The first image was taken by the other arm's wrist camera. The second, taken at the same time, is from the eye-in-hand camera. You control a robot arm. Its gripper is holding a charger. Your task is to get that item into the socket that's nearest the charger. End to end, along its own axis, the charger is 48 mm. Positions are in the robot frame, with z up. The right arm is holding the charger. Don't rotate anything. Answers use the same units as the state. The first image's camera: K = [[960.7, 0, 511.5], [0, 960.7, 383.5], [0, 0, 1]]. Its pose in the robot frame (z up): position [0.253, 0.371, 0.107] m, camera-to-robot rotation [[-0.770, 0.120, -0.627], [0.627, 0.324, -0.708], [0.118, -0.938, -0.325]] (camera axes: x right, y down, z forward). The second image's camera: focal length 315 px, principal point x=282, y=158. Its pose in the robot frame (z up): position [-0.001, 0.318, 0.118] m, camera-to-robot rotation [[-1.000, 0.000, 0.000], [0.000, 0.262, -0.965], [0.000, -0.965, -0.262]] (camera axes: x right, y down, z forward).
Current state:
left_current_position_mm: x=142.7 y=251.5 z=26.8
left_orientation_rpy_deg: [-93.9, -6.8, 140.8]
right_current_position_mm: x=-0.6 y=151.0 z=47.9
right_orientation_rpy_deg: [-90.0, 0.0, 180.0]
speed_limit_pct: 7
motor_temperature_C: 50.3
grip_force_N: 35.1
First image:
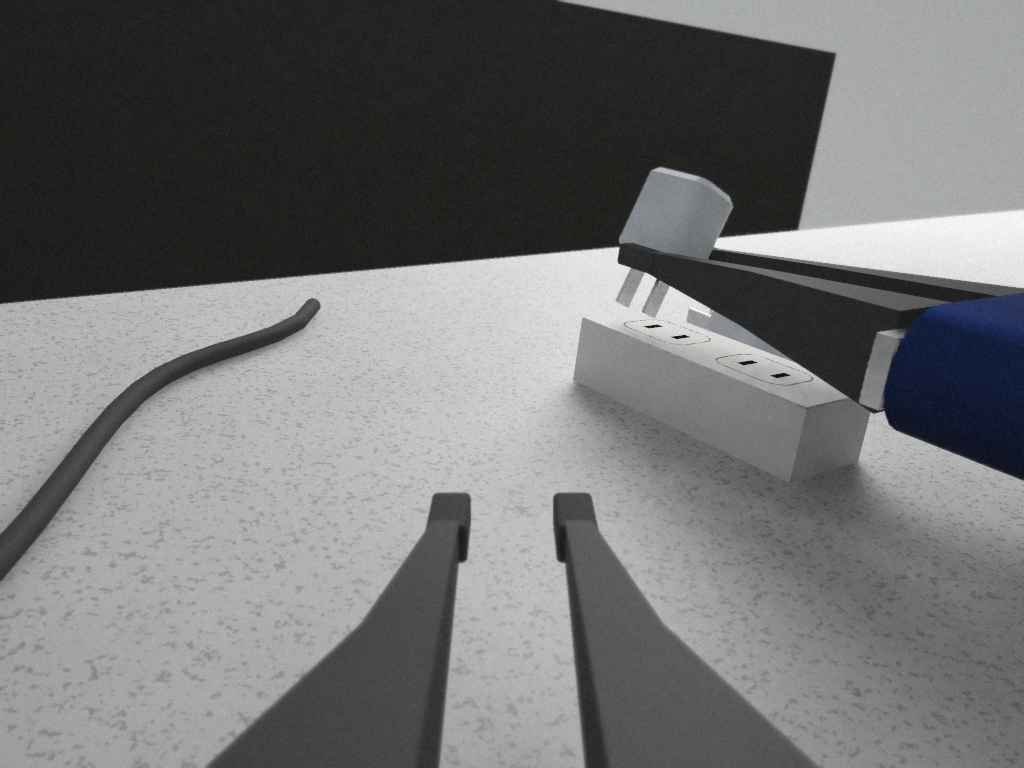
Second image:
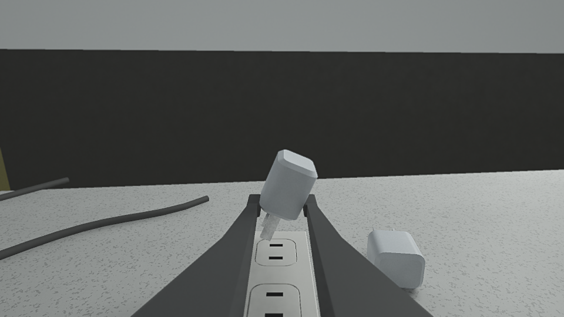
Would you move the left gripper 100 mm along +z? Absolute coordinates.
x=142.7 y=251.5 z=126.8
